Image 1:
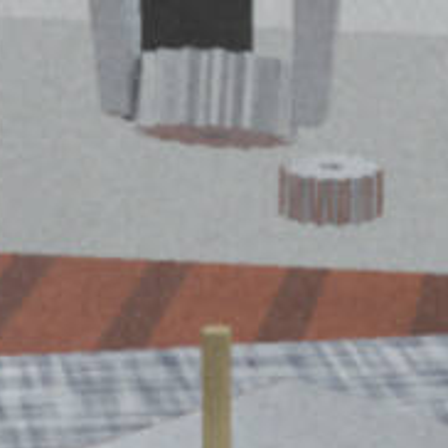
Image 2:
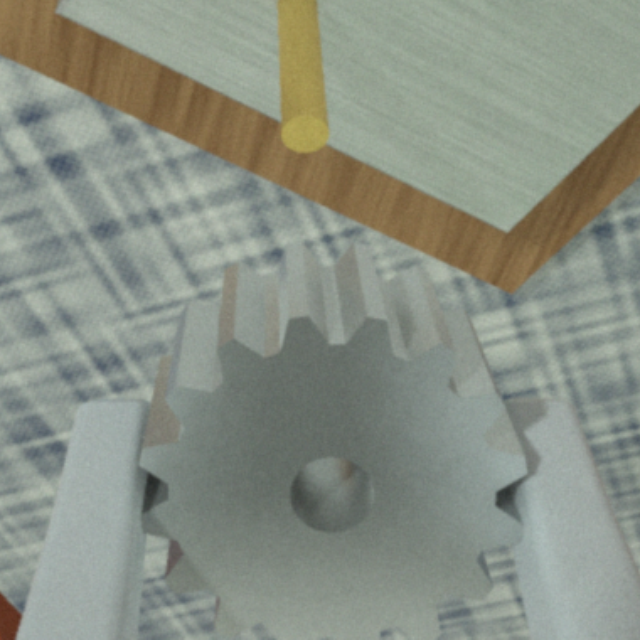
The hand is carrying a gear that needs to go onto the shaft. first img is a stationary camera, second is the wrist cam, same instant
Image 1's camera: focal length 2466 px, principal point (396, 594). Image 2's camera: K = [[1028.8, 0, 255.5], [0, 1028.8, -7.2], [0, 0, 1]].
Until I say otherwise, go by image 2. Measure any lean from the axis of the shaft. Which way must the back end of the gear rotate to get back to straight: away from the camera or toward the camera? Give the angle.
Away from the camera, 21.7°
